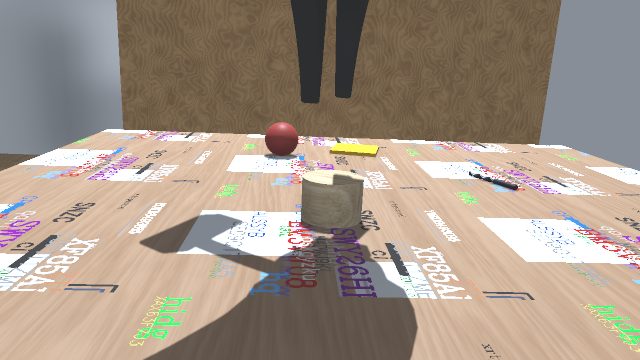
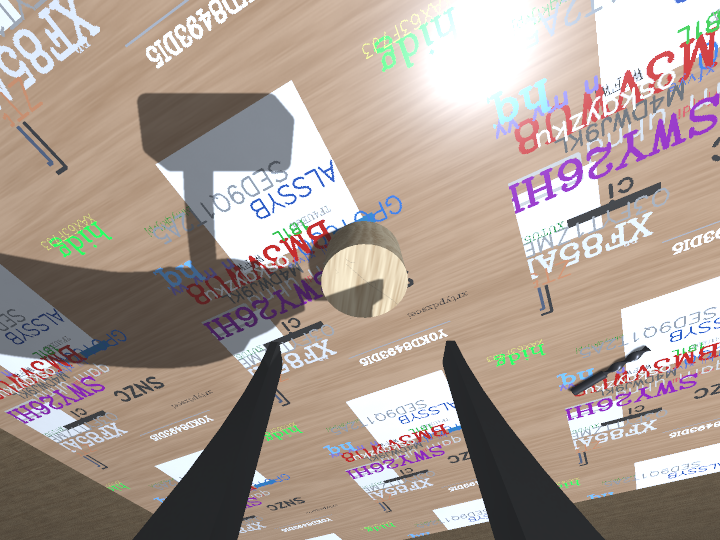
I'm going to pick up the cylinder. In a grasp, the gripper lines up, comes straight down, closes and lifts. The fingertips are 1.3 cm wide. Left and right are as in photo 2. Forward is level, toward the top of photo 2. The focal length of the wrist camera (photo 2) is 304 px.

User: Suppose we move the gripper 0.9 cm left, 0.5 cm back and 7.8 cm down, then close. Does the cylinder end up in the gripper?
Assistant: No.
